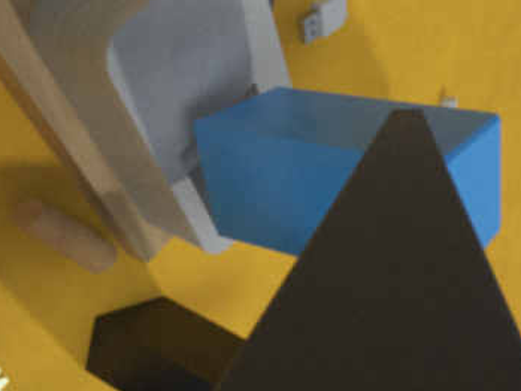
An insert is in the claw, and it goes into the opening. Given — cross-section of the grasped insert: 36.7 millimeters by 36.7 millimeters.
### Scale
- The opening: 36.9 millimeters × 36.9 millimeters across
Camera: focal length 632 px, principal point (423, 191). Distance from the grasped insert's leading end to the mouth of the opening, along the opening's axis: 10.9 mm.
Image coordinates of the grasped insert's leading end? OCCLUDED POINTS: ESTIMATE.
(245, 158)

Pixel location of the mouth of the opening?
(235, 156)

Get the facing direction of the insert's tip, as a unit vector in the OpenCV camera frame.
[-0.88, -0.17, 0.45]

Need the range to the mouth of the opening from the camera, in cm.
22.3 cm

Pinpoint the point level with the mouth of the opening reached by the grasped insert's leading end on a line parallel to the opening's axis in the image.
(219, 147)

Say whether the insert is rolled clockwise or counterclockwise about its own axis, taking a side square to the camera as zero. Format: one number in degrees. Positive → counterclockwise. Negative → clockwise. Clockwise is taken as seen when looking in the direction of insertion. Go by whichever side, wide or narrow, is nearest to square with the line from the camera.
30

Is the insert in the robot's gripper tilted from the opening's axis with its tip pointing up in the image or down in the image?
down

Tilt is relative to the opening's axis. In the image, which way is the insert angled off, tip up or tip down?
Tip down

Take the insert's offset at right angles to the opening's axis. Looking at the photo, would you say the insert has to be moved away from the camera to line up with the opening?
Yes

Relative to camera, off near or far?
Near

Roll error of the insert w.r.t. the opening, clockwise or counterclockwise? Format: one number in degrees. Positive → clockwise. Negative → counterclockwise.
21

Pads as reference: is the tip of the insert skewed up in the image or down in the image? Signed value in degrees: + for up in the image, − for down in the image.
-3

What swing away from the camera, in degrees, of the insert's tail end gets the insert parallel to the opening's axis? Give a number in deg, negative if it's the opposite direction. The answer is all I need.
7

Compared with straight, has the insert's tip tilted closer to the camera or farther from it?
Farther from the camera.
